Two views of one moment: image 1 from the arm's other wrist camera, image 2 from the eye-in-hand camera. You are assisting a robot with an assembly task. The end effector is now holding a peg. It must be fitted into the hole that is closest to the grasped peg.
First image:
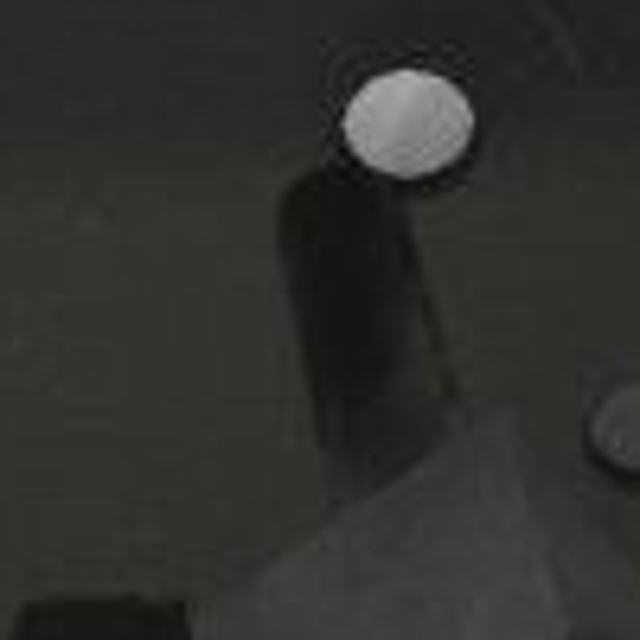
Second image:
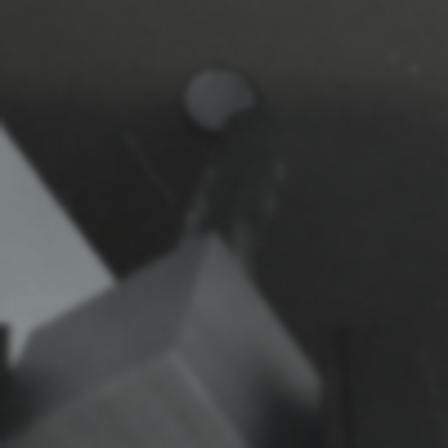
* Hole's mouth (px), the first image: x=409, y=135
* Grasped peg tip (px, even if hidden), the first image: x=339, y=219
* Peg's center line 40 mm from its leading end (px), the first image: x=436, y=609
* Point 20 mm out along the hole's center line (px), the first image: x=420, y=322
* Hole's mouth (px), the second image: x=219, y=104
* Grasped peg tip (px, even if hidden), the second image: x=255, y=138
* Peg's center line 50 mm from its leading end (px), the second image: x=171, y=407
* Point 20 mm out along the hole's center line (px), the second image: x=209, y=172
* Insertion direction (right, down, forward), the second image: [0.02, -0.36, 0.93]
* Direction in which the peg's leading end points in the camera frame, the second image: [0.12, -0.42, 0.90]
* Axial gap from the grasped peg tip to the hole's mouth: 9.5 mm
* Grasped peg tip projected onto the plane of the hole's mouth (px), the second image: x=257, y=106
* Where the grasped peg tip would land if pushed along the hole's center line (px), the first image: x=337, y=133
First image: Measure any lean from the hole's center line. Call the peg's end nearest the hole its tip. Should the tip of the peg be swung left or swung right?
It should be swung right.
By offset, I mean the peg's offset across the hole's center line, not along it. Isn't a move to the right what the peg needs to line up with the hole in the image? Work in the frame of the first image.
Yes
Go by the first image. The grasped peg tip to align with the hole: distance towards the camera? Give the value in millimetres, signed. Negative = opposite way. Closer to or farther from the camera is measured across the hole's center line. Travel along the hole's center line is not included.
-0.3
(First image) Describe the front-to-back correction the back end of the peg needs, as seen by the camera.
Leaning away from the camera
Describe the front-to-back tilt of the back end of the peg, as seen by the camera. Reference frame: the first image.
Leaning toward the camera
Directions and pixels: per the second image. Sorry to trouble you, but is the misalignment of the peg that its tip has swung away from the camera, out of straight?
No
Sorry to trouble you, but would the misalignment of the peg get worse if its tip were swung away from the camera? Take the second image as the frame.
No
